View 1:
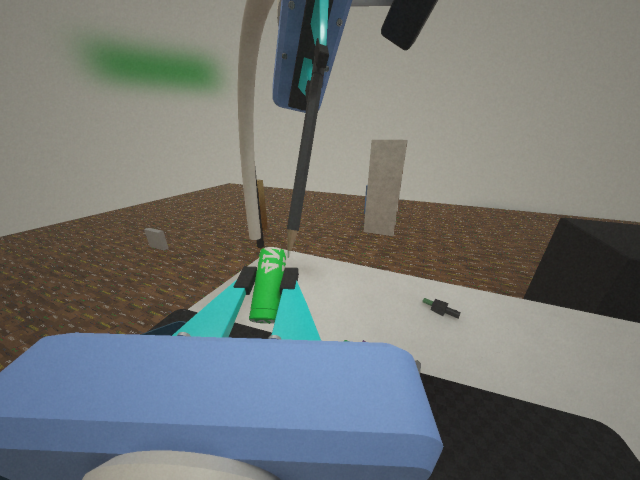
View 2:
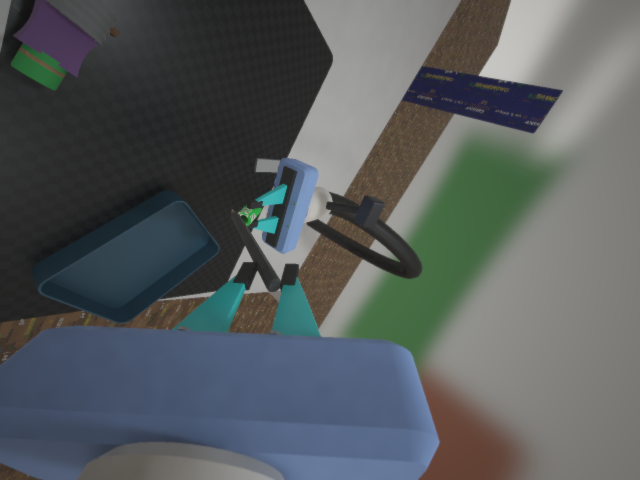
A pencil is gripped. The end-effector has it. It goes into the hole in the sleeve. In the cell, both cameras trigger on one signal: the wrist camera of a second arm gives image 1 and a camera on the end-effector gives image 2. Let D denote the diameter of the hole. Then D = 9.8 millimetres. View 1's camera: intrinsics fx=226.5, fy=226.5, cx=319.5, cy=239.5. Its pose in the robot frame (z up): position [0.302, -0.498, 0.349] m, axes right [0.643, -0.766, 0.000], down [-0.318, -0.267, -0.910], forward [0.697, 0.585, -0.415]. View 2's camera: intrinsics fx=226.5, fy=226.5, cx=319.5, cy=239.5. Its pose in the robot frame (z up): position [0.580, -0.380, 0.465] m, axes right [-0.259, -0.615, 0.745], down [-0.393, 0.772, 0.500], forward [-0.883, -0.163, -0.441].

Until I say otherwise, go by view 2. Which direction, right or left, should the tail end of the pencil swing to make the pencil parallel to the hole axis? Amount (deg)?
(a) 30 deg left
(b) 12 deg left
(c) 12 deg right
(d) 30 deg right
a

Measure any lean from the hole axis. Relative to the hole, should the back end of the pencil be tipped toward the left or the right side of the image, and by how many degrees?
Toward the left side, 30 degrees

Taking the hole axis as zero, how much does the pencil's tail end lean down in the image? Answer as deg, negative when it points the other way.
1

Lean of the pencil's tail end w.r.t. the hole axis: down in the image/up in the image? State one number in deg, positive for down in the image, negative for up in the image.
1

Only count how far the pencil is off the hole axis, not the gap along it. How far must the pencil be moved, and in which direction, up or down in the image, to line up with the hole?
11.8 mm down

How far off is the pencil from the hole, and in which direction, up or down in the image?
11.8 mm up
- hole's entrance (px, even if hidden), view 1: (273, 253)
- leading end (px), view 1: (288, 257)
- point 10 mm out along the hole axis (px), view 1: (275, 240)
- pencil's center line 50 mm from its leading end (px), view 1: (299, 190)
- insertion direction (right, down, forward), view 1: [-0.02, 0.87, -0.49]
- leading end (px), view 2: (232, 210)
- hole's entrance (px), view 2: (243, 219)
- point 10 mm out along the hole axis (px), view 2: (240, 222)
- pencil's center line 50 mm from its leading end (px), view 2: (240, 225)
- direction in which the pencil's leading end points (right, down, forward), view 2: [-0.47, -0.40, 0.79]
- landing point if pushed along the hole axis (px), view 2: (232, 209)
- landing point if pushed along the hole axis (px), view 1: (287, 261)
